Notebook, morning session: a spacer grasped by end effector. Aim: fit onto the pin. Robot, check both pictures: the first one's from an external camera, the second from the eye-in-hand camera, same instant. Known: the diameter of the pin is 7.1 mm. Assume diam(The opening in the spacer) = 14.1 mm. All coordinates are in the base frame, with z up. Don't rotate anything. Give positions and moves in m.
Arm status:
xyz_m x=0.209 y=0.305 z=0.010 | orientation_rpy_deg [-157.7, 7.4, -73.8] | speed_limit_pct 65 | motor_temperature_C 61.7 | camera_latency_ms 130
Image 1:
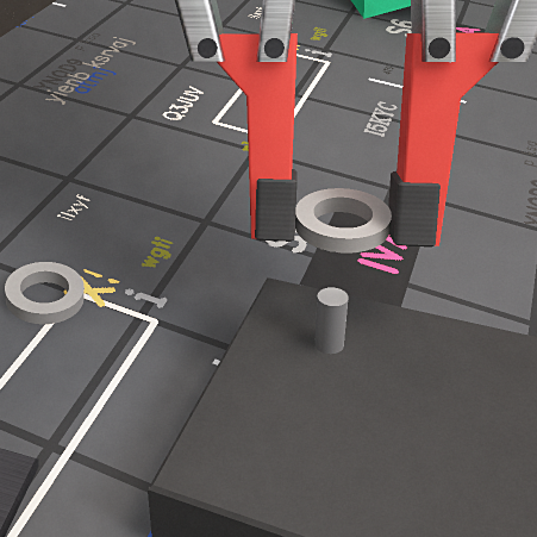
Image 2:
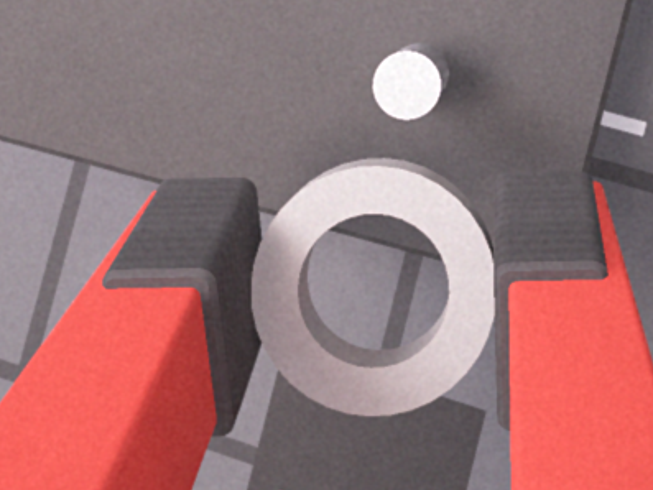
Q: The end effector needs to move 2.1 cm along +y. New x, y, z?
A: x=0.209 y=0.326 z=0.010
